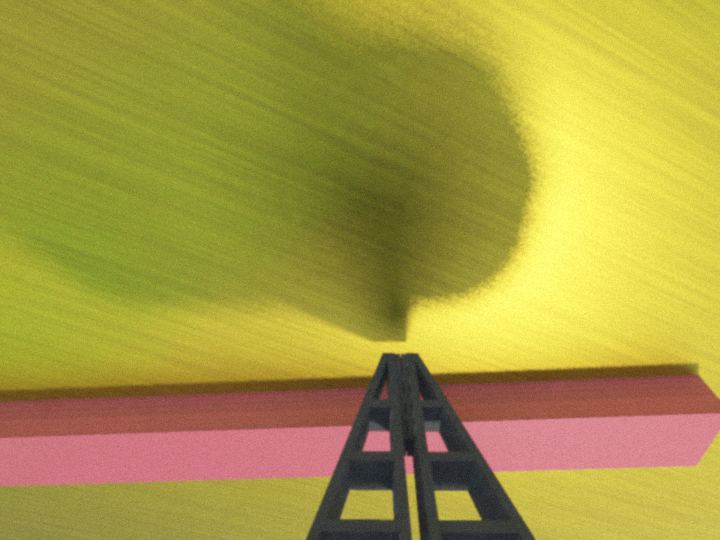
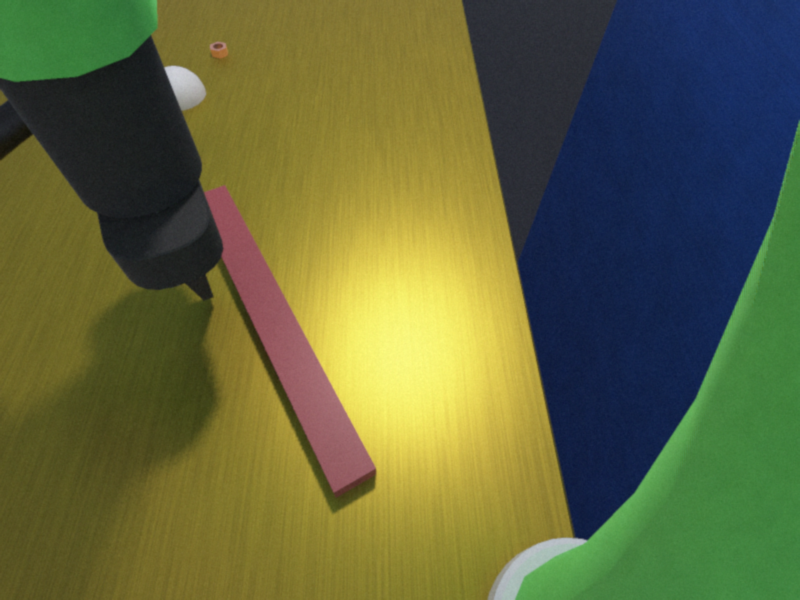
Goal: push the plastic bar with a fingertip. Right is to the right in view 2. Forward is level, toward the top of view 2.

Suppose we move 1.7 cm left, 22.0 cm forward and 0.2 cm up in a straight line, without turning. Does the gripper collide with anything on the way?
Yes.
